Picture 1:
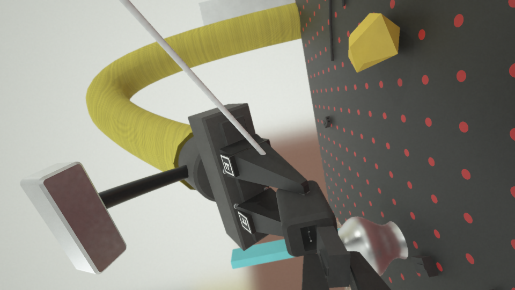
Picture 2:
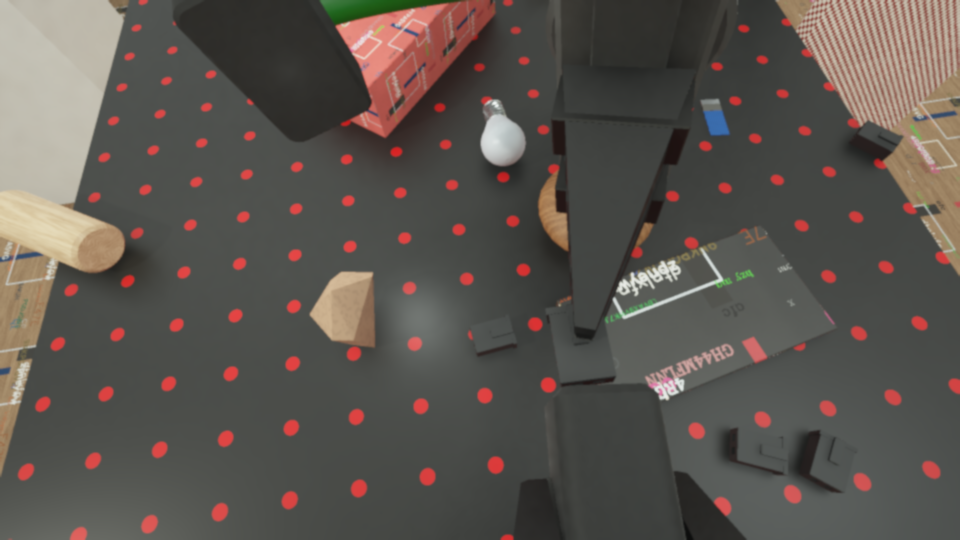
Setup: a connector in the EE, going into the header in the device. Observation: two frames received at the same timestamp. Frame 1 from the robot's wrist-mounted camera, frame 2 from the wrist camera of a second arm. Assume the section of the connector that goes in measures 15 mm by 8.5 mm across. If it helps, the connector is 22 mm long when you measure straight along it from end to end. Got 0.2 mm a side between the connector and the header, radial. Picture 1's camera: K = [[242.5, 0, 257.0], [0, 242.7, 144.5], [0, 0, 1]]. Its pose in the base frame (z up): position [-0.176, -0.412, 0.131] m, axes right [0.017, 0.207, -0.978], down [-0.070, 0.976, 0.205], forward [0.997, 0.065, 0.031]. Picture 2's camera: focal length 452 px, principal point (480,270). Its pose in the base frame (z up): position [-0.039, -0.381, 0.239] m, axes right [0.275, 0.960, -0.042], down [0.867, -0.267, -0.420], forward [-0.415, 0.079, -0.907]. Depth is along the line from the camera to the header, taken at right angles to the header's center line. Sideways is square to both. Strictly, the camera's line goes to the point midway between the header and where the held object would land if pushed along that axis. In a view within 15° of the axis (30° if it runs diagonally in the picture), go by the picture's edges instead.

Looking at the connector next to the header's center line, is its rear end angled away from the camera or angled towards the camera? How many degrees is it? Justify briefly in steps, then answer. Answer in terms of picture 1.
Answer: If it were straight, the connector would be seen about 42° from end-on
It's seen about 38° from end-on
Its rear end leans 42 - 38 = 4° towards the camera, so its leading end points away from the camera
=> Towards, 4°
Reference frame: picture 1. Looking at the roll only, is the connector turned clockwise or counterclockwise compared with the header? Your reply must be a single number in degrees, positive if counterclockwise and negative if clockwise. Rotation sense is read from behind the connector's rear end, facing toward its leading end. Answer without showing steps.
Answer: -9
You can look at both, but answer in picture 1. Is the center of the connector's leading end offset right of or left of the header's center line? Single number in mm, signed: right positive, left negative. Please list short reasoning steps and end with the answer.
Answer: Leading end at (324,239), header at (310,238)
Gap along the axis ≈ 3.4 mm
Pushed straight in, it lands at (323,234)
Its miss has a component of 12.9 px right
Scale that way ≈ 1.91 px/mm
Offset = 12.9 / 1.91 = 6.8 mm
=> 6.8
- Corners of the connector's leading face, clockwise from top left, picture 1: (316,226), (333,225), (333,251), (316,252)
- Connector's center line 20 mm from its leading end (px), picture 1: (337,268)
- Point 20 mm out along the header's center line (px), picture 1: (320,268)
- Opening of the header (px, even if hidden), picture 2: (597,391)
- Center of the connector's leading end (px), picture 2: (587,383)
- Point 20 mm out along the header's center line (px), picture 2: (587,318)
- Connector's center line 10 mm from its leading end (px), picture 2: (581,347)
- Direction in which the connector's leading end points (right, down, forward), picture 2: [0.10, 0.91, -0.41]
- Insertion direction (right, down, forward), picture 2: [0.03, 0.91, -0.40]
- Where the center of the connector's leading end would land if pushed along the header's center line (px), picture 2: (589,395)
